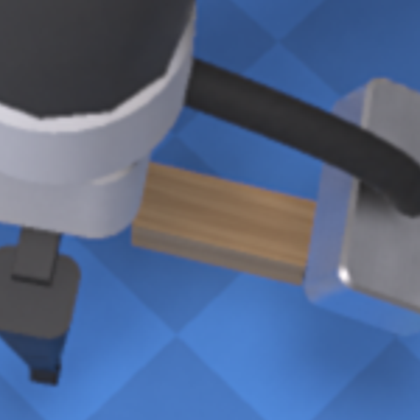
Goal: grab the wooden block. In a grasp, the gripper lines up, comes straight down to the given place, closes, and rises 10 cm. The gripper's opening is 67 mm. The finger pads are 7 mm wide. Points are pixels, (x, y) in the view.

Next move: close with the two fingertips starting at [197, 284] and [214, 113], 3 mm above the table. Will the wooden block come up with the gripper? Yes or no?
Yes
